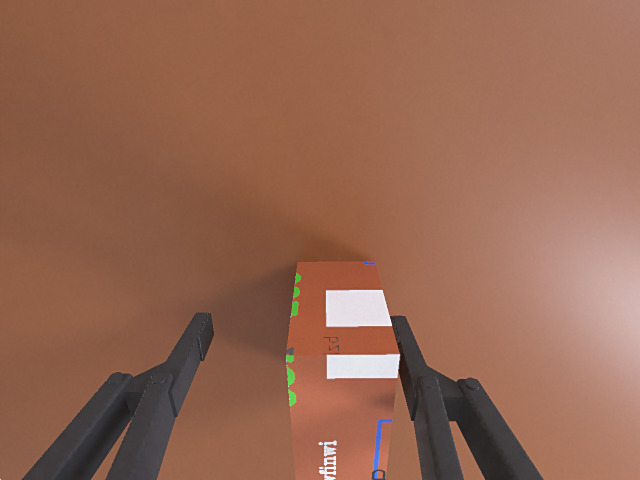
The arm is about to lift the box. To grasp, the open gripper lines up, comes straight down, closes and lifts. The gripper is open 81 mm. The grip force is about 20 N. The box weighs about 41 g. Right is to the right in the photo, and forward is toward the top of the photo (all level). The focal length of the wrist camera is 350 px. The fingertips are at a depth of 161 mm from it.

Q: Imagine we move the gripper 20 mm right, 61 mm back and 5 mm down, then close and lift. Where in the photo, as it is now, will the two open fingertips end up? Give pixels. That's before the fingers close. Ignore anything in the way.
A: (267, 405) and (414, 407)

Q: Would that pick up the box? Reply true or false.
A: false
